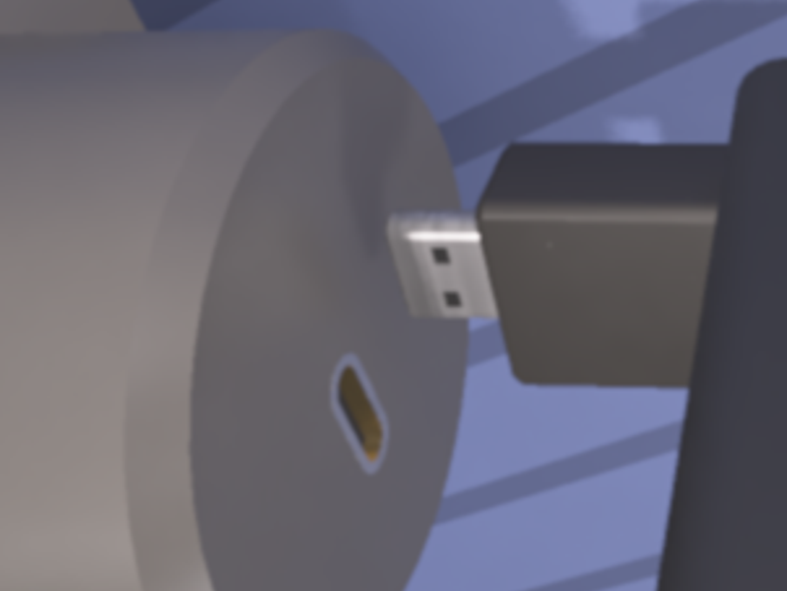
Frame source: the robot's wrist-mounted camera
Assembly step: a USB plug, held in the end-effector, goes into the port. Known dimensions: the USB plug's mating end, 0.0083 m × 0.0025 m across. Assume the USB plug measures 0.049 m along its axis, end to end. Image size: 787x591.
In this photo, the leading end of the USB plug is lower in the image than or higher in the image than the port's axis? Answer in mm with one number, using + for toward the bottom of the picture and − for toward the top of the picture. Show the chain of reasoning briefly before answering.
Tip at [402, 264], port at [360, 414]
Gap along the axis ≈ 2.8 mm
Pushed straight in, it lands at [359, 264]
Its miss has a component of 150.9 px toward the top of the picture
Scale that way ≈ 16.03 px/mm
Offset = 150.9 / 16.03 = 9.4 mm
=> -9.4

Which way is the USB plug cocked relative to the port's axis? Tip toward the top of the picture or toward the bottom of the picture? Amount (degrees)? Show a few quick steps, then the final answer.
Tip at [402, 264]
10 mm back along its center line: [556, 266]
If it were straight, that would be at [556, 263]
The difference has a component of 2.9 px toward the bottom of the picture
At about 15.92 px/mm, that's 2.9 / 15.92 = 0.2 mm
Its tail end leans asin(0.2 / 10) = 1° that way, so its tip points toward the top of the picture
=> up, 1°

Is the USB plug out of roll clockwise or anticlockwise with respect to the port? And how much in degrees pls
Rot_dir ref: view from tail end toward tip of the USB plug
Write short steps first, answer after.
Across its tip, its midline runs from [387, 214] to [416, 310]
Matched to the port, that would run from [384, 219] to [418, 305]
So it's rolled about 7° clockwise
=> clockwise, 7°

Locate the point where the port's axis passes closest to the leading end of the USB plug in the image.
[403, 414]
